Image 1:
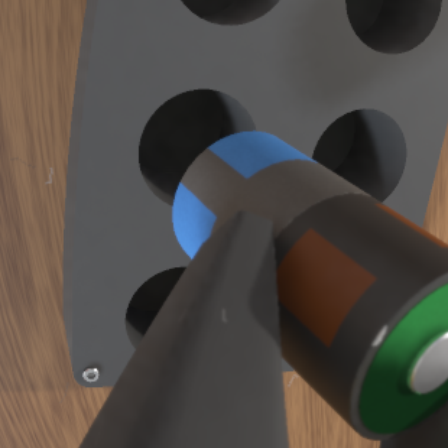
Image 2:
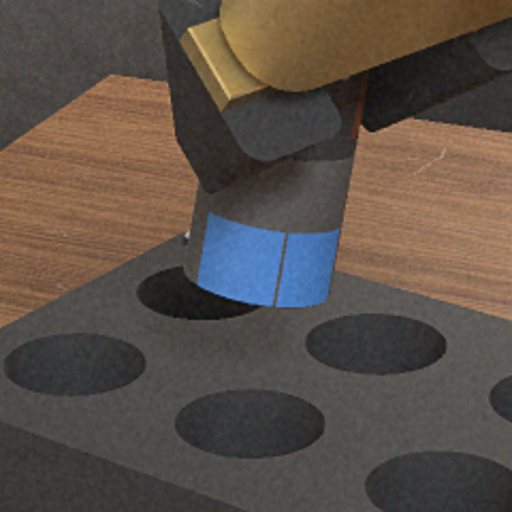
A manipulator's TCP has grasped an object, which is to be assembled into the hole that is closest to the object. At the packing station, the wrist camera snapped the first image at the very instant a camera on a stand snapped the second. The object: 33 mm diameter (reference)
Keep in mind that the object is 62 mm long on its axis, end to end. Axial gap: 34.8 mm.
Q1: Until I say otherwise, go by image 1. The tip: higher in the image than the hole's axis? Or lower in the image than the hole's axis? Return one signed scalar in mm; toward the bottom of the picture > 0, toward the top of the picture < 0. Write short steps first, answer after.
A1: Tip at (239, 201), hole at (199, 151)
Gap along the axis ≈ 34.8 mm
Pushed straight in, it lands at (199, 158)
Its miss has a component of 6.7 px toward the bottom of the picture
Scale that way ≈ 3.51 px/mm
Offset = 6.7 / 3.51 = 1.9 mm
Answer: +1.9
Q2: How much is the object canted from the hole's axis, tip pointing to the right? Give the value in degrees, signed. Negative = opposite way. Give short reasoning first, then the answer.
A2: Tip at (239, 201)
50 mm back along its center line: (387, 323)
If it were straight, that would be at (346, 310)
The difference has a component of 46.8 px to the right
At about 5.69 px/mm, that's 46.8 / 5.69 = 8.2 mm
Its back end leans asin(8.2 / 50) = 9° that way, so its tip points to the left
Answer: -9
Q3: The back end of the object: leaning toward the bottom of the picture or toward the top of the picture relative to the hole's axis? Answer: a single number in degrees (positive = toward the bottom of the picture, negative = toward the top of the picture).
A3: +7
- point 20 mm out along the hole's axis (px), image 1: (220, 173)
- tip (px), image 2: (256, 282)
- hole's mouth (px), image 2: (250, 422)
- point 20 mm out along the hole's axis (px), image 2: (249, 341)
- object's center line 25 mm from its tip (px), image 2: (274, 175)
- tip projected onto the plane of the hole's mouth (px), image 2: (257, 425)
